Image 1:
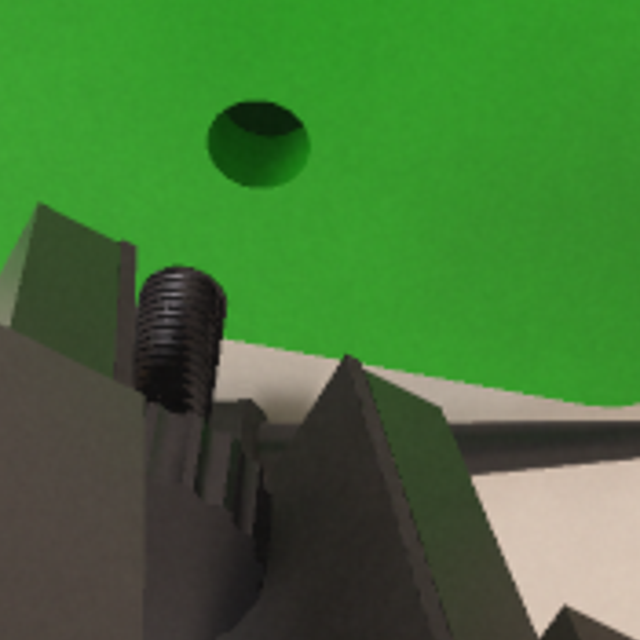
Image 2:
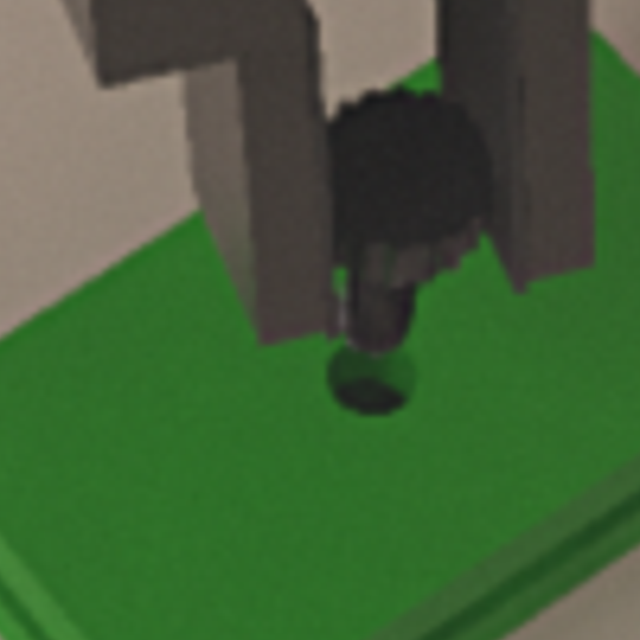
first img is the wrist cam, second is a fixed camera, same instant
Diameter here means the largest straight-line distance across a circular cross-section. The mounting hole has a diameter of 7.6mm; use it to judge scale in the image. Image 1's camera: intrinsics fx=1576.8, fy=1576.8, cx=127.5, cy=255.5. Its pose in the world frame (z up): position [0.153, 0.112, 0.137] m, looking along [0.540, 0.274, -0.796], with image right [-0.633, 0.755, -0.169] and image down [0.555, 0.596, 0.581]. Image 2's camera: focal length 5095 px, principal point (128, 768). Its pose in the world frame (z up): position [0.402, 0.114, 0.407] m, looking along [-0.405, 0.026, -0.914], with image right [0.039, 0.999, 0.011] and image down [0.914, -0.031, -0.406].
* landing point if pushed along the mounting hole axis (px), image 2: (363, 418)
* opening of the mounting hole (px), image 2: (371, 376)
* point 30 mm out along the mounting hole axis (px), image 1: (204, 418)
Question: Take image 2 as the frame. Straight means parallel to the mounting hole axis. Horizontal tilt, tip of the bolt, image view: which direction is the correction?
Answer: Right
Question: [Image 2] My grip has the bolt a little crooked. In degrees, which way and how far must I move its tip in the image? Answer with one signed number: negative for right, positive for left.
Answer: -2°
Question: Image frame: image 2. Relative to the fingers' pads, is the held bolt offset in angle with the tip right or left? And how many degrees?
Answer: 2° left
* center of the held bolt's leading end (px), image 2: (374, 323)
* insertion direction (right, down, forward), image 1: [0.17, -0.58, 0.80]
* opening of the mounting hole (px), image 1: (258, 145)
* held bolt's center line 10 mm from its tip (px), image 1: (164, 400)
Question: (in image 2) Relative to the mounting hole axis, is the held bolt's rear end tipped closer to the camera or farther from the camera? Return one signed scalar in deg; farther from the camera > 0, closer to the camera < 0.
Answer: +1
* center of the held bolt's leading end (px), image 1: (183, 299)
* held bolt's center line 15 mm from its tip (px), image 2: (391, 226)
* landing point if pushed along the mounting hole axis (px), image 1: (213, 169)
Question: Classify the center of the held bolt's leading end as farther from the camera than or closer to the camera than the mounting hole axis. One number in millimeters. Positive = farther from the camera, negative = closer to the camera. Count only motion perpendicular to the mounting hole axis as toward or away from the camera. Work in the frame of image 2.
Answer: -4.0
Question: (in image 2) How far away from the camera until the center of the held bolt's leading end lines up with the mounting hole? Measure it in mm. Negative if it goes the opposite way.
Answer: +4.0
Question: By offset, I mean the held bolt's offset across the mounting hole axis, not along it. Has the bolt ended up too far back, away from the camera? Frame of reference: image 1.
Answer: Yes
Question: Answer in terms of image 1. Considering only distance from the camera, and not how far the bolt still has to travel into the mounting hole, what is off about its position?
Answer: It is too far from the camera
